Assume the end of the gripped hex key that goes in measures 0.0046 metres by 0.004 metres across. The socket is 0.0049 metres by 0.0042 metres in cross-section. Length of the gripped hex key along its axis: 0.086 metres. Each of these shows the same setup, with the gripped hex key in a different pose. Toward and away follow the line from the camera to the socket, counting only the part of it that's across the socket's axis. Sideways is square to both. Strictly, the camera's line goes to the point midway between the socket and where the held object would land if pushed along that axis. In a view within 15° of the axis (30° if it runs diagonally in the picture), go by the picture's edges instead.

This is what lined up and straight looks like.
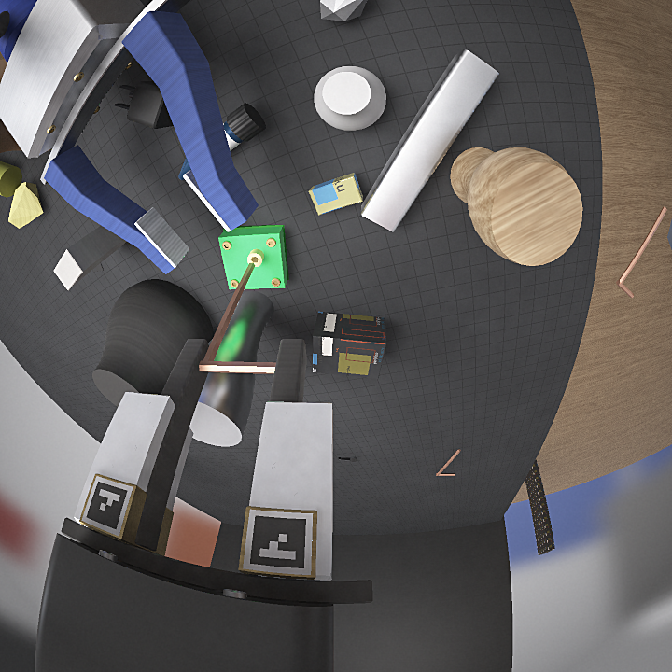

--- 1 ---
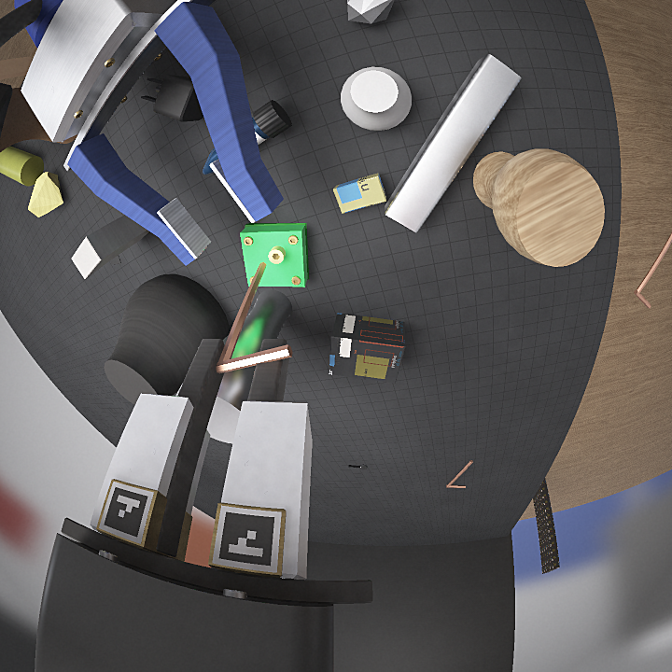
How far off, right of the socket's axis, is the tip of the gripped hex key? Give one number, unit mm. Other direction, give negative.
-4.2
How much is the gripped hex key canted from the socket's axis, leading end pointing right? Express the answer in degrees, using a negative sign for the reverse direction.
-4
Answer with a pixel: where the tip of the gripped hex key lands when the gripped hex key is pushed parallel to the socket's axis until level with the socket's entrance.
(267, 258)

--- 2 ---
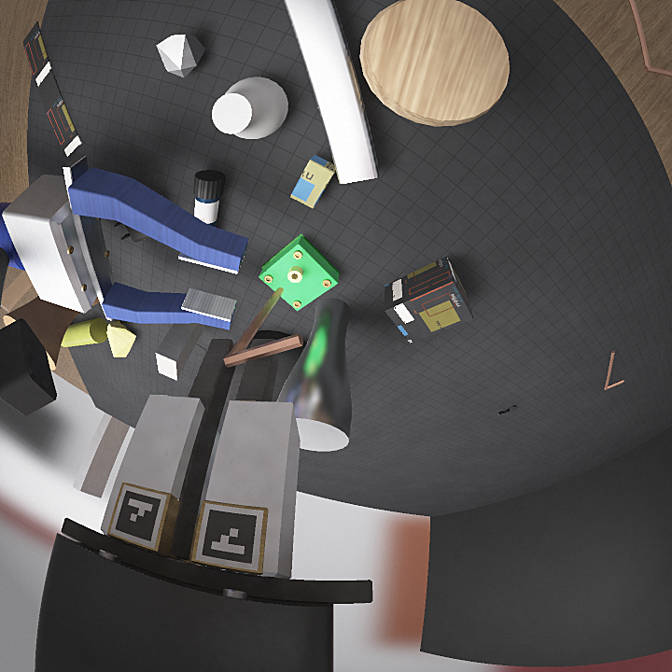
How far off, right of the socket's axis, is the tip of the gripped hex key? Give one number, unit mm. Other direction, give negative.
-6.1
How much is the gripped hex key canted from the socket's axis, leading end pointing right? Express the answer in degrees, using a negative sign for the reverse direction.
6
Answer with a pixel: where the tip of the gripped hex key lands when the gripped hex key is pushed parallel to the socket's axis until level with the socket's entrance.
(285, 275)

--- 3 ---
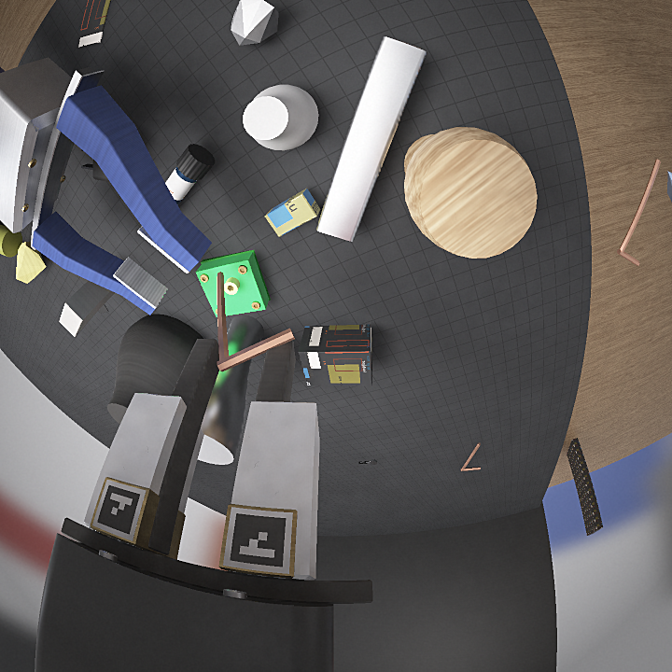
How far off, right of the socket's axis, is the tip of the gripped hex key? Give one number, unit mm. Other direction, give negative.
-10.4
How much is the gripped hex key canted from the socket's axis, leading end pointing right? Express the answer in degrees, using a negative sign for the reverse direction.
-14
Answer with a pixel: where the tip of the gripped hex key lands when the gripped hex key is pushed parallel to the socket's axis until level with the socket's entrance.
(224, 268)

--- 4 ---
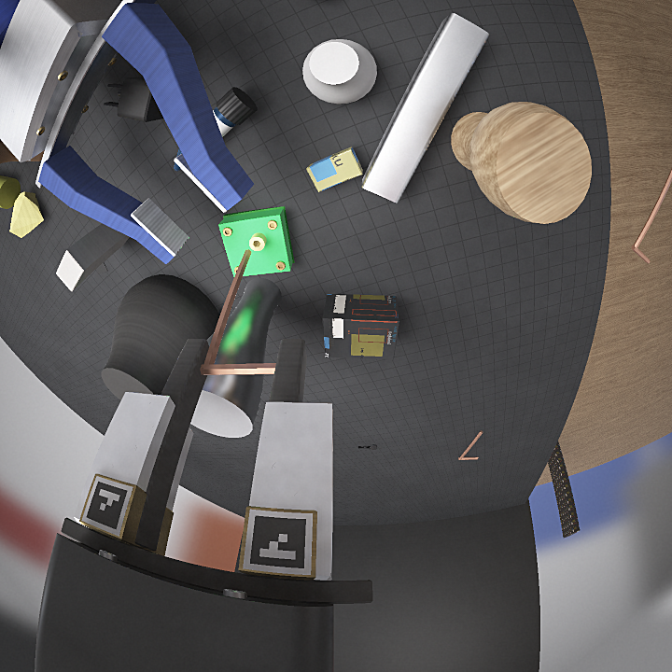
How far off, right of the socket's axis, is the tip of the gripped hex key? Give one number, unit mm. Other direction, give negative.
-2.3
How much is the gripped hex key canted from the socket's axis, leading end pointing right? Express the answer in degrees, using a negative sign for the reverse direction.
-4
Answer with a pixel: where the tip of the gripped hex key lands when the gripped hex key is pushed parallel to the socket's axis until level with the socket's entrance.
(251, 245)

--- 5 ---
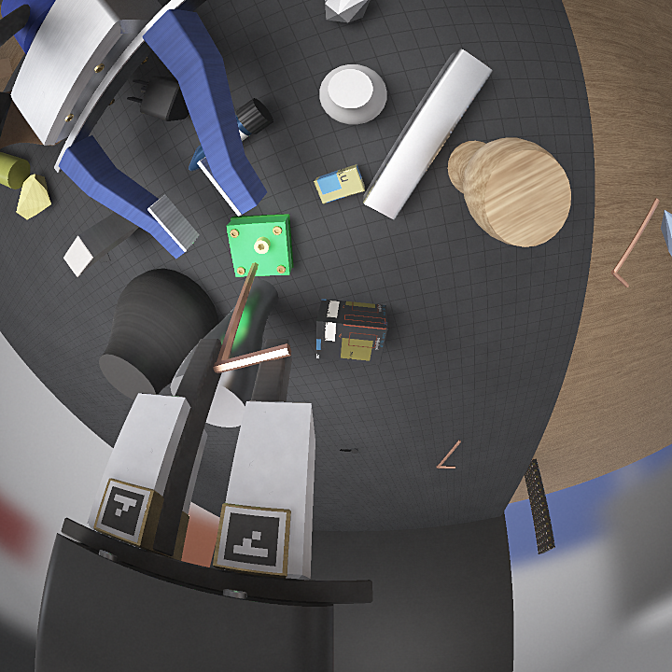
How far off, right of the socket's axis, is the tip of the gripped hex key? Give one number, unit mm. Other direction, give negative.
1.8
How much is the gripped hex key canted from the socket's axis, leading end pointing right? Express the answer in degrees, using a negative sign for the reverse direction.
-3
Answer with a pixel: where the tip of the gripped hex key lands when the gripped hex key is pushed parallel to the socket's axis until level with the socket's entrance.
(261, 251)

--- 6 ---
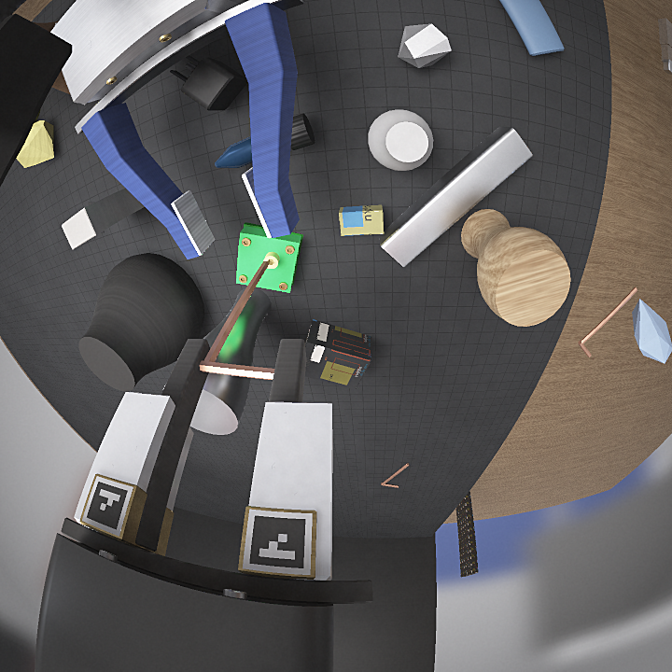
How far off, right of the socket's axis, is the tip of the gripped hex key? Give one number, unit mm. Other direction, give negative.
-2.6
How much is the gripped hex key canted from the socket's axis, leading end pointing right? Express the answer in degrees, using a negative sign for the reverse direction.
5
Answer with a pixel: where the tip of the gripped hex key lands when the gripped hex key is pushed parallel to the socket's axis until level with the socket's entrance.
(270, 252)
